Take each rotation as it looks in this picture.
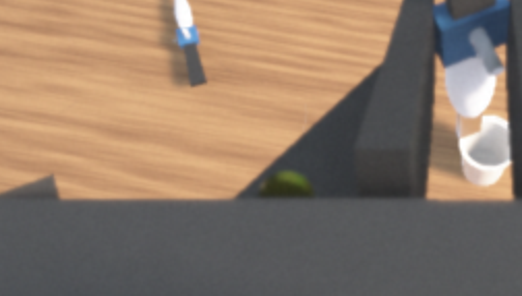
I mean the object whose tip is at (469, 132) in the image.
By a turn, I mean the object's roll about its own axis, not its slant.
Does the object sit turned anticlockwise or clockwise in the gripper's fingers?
anticlockwise
